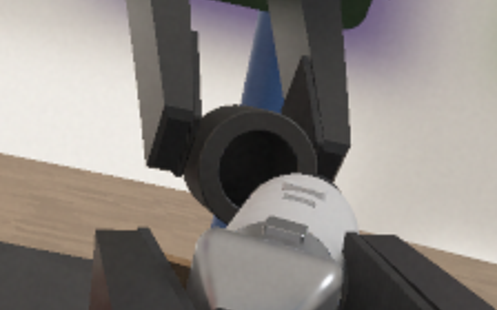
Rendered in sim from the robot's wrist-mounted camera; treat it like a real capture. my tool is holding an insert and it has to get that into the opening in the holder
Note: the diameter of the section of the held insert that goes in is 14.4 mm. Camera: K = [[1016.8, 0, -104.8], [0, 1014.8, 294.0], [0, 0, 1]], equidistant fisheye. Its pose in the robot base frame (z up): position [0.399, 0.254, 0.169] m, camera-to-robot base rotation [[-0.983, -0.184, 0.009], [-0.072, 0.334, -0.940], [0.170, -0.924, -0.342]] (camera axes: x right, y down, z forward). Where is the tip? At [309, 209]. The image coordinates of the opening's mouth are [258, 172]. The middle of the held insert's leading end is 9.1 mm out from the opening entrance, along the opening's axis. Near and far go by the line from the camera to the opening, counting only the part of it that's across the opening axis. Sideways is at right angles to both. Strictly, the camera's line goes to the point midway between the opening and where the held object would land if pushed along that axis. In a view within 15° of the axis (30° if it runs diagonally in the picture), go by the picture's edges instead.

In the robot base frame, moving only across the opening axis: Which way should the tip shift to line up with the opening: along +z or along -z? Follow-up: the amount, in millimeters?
+z, 4 mm
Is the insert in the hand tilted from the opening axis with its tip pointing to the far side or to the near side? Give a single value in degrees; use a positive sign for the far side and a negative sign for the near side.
+17
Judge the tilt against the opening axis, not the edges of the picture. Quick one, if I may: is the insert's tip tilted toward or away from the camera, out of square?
Away
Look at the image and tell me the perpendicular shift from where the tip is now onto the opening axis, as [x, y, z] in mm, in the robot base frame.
[9.4, -1.1, 4.1]
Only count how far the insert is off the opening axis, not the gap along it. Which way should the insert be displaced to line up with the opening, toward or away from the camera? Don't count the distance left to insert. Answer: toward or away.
toward
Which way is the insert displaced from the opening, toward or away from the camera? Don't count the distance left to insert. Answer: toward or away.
away
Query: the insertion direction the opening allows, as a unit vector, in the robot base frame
[-0.07, -0.99, -0.10]
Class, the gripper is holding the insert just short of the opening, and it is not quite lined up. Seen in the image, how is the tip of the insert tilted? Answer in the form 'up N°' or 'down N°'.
up 13°
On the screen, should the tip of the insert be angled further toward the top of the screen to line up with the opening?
No
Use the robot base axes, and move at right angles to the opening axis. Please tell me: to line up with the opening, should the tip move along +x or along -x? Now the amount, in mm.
+x, 9 mm
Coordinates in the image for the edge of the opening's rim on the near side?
[223, 153]
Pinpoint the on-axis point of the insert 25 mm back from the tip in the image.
[295, 241]
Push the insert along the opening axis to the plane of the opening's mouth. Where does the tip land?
[297, 203]
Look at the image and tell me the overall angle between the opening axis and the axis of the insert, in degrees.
22 degrees
